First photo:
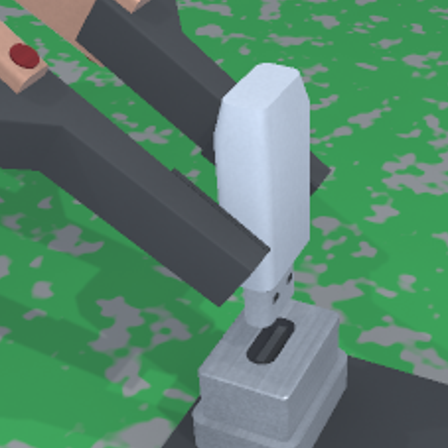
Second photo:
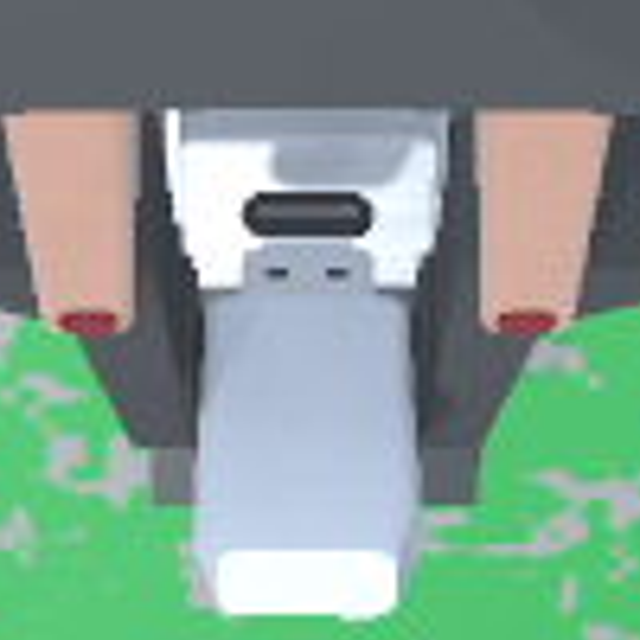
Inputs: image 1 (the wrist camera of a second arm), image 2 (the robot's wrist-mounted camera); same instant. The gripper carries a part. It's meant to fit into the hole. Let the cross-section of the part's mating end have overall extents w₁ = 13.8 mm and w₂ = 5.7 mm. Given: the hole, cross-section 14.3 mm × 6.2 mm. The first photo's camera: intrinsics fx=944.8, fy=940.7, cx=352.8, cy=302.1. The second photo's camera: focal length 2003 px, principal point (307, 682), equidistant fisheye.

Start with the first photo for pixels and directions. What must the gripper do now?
It's lined up and straight, so push it straight in.
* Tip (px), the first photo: (270, 305)
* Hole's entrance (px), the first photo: (271, 340)
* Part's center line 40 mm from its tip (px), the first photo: (263, 122)
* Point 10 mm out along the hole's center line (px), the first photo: (269, 302)
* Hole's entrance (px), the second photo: (307, 215)
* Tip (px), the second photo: (307, 265)
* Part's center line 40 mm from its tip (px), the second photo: (307, 530)
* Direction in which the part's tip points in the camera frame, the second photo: [0.00, -0.74, 0.68]
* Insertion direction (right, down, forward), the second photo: [0.00, -0.74, 0.67]
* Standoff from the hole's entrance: 9.2 mm
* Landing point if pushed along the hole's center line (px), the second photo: (307, 215)
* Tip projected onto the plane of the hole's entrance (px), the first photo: (271, 340)
